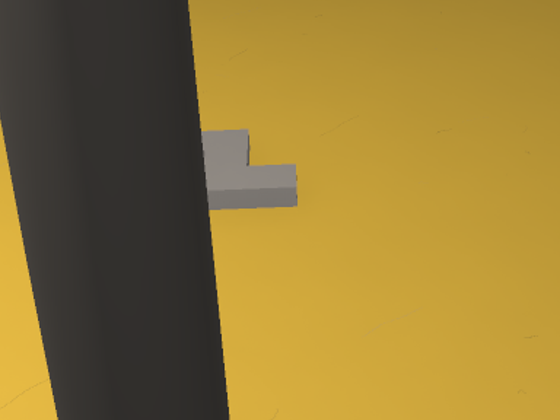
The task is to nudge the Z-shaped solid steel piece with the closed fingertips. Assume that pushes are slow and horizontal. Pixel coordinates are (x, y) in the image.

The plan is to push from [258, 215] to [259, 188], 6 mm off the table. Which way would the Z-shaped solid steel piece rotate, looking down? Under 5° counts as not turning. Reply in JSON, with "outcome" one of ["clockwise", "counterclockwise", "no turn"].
{"outcome": "counterclockwise"}
